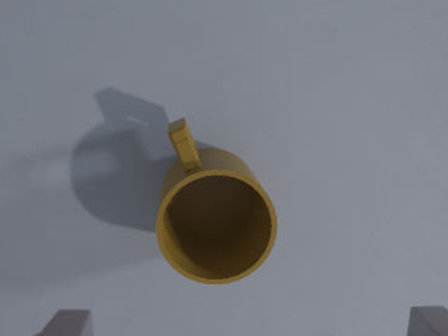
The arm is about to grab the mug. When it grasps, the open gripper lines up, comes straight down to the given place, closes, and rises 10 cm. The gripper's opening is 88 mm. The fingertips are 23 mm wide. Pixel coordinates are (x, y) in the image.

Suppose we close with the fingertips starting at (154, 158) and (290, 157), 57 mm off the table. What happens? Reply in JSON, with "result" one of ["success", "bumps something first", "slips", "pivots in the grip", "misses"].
{"result": "success"}
